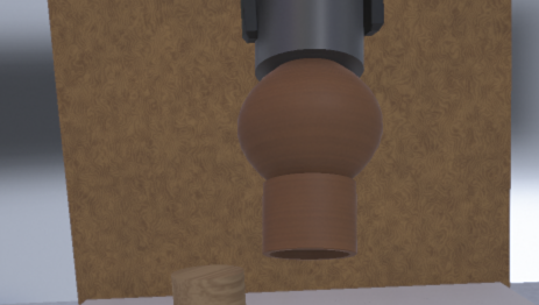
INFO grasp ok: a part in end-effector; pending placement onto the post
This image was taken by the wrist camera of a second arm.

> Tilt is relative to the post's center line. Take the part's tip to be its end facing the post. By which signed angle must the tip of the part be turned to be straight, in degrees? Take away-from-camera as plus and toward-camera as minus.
+17°
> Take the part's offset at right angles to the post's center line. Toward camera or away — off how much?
14.4 mm toward the camera.
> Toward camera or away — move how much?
14.4 mm away from the camera.
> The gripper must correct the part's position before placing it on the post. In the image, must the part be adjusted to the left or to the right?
To the left
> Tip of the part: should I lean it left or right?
Right.
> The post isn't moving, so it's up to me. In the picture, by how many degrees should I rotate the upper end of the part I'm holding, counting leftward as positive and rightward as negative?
4°
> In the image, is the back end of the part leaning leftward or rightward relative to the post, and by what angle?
Rightward, 4°
